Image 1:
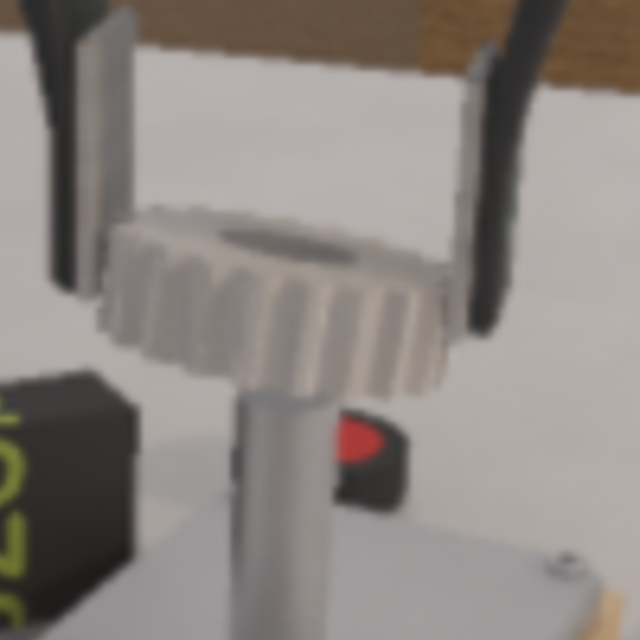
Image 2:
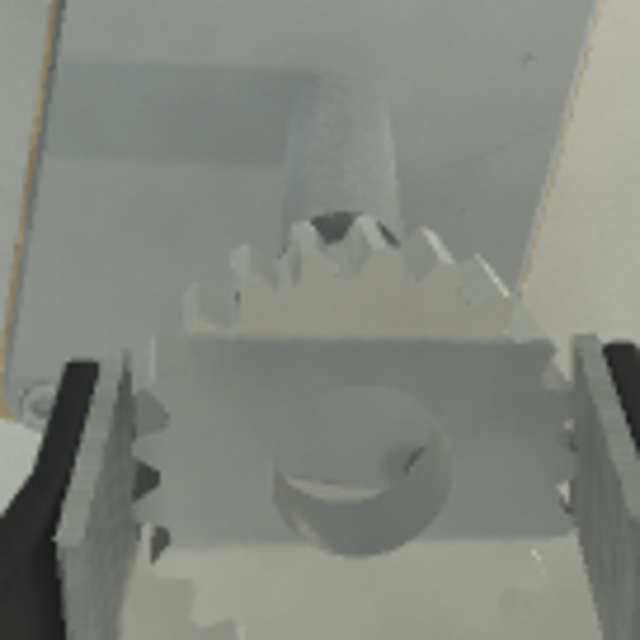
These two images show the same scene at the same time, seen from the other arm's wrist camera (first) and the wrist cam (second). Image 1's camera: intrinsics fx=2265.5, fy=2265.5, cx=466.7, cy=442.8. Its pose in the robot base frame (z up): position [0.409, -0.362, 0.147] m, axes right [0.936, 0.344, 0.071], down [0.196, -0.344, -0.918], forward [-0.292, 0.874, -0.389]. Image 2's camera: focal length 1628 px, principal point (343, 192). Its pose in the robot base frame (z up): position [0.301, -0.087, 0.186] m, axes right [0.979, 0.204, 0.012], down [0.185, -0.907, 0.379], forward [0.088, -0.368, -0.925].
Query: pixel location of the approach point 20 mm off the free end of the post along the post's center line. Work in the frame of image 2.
(345, 378)
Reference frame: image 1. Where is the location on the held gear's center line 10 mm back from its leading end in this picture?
(287, 258)
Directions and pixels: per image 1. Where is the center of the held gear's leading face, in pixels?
(271, 350)
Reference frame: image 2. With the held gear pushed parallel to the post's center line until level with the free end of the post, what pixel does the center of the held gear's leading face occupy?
(345, 374)
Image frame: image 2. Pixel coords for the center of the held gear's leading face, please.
(346, 422)
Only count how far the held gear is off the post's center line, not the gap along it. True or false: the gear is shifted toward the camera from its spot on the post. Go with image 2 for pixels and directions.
False
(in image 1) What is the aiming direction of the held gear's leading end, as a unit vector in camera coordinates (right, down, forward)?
[-0.19, 0.95, 0.24]
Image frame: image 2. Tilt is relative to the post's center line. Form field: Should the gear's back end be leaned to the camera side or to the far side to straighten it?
The back end should be leaned 9° to the far side.
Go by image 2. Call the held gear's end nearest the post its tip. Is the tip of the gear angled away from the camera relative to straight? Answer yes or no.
yes
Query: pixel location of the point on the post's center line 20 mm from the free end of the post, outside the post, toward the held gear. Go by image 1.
(294, 219)
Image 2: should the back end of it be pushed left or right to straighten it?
left
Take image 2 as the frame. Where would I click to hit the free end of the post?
(342, 271)
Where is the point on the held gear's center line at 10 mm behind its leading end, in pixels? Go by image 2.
(360, 466)
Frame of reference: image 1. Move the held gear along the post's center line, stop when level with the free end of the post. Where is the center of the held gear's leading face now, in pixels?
(268, 427)
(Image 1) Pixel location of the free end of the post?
(287, 392)
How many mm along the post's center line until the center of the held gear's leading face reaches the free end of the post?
8.8 mm
